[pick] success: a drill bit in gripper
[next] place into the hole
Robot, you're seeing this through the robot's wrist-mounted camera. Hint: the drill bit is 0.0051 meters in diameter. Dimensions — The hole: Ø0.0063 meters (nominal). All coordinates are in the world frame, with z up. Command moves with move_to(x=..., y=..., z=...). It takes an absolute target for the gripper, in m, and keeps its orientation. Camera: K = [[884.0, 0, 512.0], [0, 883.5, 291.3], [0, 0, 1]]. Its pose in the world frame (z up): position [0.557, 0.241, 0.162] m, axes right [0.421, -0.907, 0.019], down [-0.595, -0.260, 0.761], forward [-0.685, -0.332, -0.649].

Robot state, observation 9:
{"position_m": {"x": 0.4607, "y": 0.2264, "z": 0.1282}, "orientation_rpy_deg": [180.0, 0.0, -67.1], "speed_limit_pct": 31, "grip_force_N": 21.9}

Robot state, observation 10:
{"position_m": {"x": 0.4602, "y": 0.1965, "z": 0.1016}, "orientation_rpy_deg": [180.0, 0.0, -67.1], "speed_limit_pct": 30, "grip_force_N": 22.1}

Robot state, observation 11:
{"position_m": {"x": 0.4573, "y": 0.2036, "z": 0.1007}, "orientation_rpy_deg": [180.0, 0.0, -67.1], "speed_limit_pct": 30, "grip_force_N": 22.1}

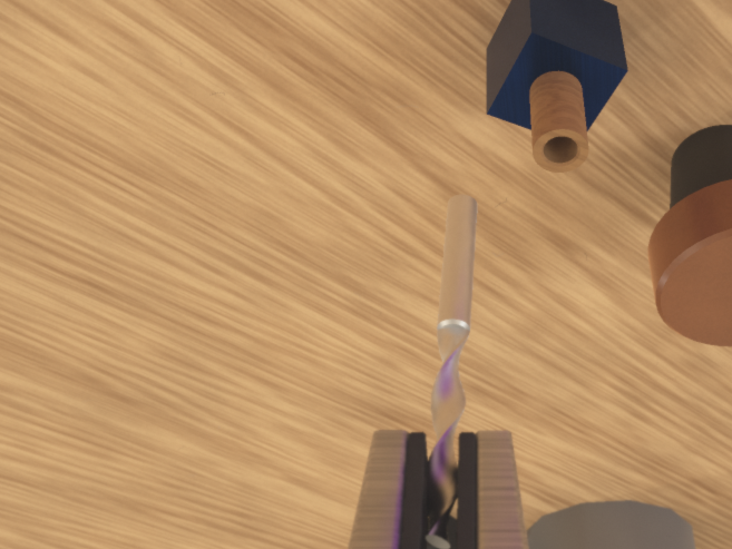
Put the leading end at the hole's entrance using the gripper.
move_to(x=0.4650, y=0.1880, z=0.0882)

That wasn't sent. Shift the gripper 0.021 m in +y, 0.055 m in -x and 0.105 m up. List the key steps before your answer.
Now at {"x": 0.4573, "y": 0.2036, "z": 0.1007}
Move by {"x": -0.0550, "y": 0.0210, "z": 0.1050}
x: 0.4573 - 0.0550 = 0.4023
y: 0.2036 + 0.0210 = 0.2246
z: 0.1007 + 0.1050 = 0.2057
Final answer: move_to(x=0.4023, y=0.2246, z=0.2057)
